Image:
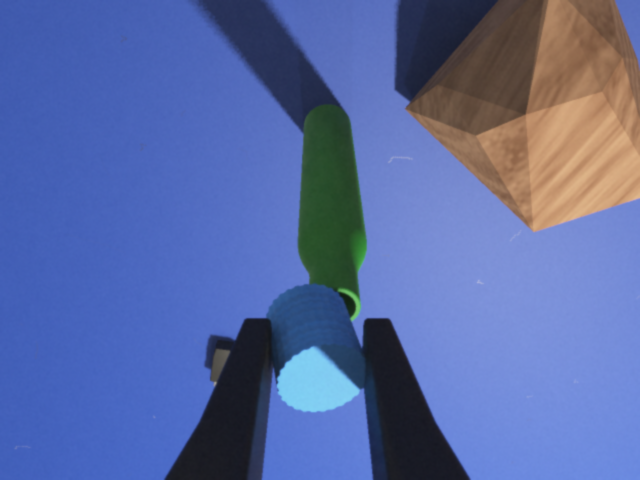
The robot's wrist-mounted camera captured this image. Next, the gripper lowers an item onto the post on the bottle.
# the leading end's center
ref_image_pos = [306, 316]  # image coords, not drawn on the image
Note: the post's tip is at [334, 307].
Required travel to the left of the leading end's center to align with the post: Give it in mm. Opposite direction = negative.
-7.0
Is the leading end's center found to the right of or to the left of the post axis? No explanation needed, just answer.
left
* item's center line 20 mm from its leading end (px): [323, 378]
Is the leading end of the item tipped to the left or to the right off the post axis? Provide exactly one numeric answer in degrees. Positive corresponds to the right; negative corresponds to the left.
-11
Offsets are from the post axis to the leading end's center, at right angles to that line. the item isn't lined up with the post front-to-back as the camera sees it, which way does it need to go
back, away from the camera
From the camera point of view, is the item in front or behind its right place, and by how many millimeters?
In front, 1.6 mm
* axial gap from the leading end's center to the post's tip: 4.9 mm
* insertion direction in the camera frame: [0.00, -0.56, 0.83]
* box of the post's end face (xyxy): [308, 287, 360, 327]
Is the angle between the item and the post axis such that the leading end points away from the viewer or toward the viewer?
away
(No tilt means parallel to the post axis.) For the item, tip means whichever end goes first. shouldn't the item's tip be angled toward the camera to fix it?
yes
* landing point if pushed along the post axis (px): [306, 303]
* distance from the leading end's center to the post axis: 7.1 mm
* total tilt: 11°
